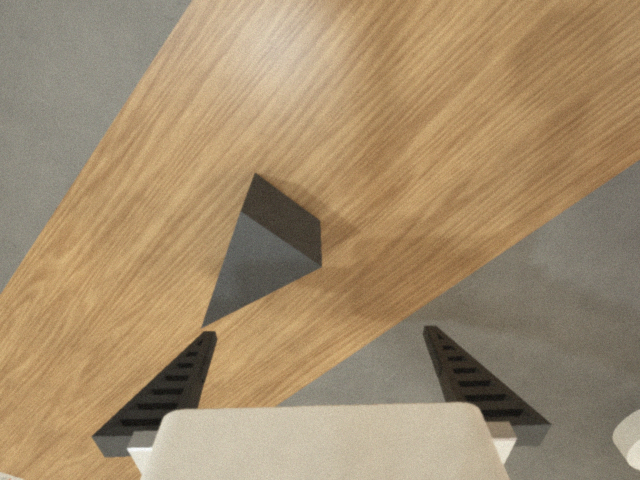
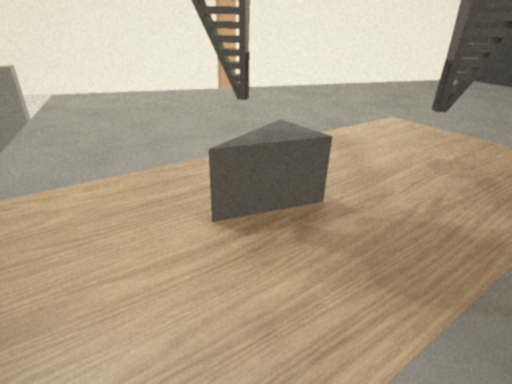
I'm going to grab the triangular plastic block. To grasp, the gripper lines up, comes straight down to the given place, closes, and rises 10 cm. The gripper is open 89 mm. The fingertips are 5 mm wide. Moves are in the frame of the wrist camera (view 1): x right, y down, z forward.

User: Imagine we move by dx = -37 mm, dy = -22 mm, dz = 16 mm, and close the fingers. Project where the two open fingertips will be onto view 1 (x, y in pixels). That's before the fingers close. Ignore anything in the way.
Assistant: [148, 280] and [335, 276]

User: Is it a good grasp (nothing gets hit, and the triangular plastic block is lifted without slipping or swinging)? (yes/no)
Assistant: yes

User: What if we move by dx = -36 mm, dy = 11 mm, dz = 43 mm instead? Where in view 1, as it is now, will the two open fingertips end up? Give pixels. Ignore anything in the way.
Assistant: [173, 334] and [335, 330]

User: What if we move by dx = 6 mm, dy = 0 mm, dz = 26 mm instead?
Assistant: [243, 321] and [420, 317]

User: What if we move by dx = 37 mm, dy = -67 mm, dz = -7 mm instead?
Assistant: [301, 176] and [518, 172]
